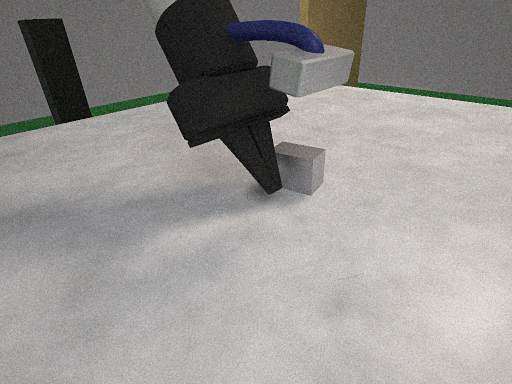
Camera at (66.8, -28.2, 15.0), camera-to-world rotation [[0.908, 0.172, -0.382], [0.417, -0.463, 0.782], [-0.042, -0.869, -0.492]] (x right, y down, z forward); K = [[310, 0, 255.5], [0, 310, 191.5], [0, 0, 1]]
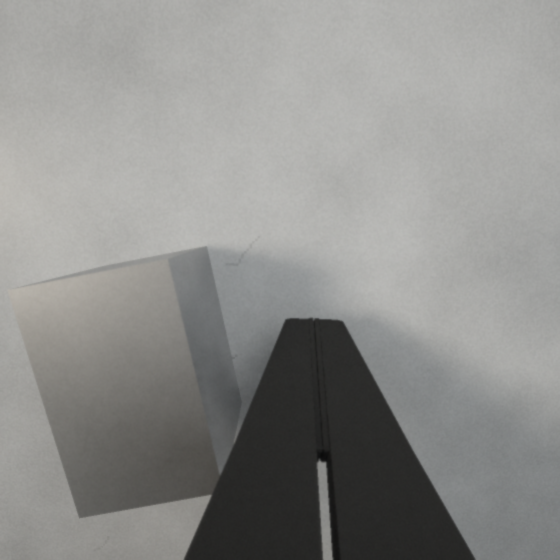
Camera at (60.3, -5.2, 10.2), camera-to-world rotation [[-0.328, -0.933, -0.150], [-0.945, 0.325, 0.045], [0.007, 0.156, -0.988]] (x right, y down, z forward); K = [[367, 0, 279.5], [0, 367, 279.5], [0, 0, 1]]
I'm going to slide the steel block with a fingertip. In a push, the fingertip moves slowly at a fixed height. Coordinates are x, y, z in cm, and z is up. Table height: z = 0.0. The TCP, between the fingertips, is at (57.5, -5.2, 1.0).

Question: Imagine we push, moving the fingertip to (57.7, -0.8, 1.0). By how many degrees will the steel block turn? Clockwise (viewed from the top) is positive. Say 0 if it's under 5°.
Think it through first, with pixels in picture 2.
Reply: The push goes from (312, 324) to (149, 374).
In picture 2, it goes mostly left.
The center of mass is at (153, 359). Projected to the push's height, it's at (163, 348).
The push's line passes below the center of mass.
Pushing left, below the center of mass, turns it clockwise.
Answer: 57

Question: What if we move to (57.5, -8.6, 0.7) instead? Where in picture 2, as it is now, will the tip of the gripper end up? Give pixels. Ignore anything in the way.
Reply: (434, 281)

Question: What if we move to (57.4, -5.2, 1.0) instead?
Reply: (314, 329)

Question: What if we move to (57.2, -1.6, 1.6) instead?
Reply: (180, 389)

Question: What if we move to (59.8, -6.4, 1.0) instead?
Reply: (328, 225)
